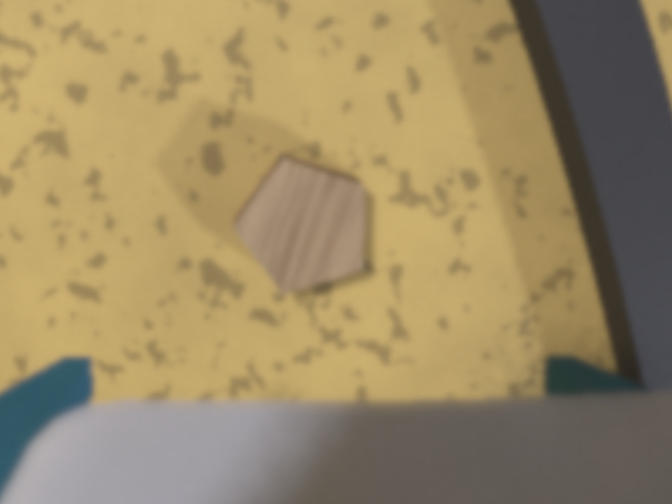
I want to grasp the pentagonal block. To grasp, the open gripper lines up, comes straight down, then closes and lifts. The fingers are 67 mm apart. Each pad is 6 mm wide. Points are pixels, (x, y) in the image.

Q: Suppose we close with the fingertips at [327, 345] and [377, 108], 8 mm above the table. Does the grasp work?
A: Yes
